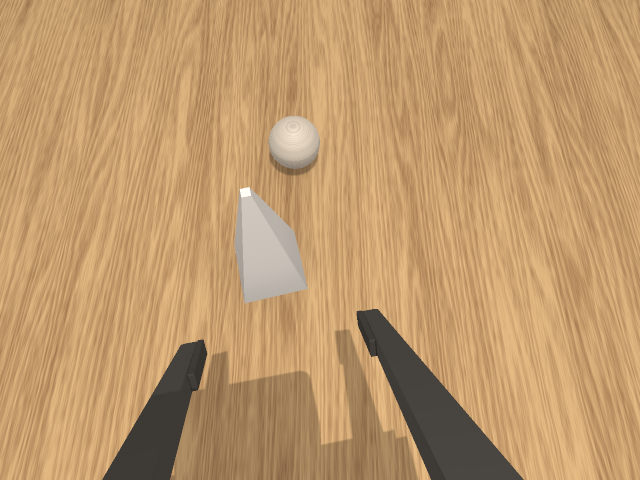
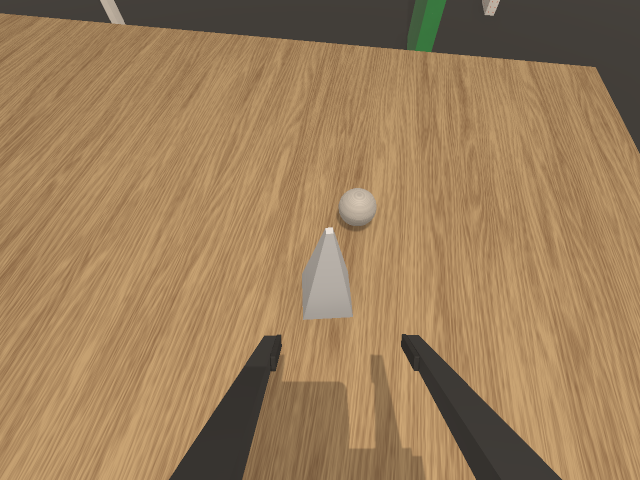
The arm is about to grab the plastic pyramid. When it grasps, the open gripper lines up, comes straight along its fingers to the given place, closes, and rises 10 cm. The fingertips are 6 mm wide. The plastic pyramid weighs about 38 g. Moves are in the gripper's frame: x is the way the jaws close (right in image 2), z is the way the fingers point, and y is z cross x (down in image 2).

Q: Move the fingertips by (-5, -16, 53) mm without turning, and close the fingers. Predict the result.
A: It's held firmly, and lifts cleanly.

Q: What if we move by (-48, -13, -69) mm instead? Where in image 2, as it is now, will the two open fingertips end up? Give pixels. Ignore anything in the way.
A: (50, 422) and (278, 422)

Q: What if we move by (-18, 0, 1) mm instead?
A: (243, 339) and (361, 339)

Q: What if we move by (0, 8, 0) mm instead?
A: (282, 356) and (400, 356)

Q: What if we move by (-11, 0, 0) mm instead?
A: (259, 340) and (378, 340)

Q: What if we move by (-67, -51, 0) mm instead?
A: (129, 233) and (255, 233)

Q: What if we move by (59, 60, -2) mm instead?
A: (404, 457) and (518, 457)

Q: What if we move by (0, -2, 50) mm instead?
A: (291, 299) and (380, 299)

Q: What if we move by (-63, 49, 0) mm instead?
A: (156, 435) and (269, 435)
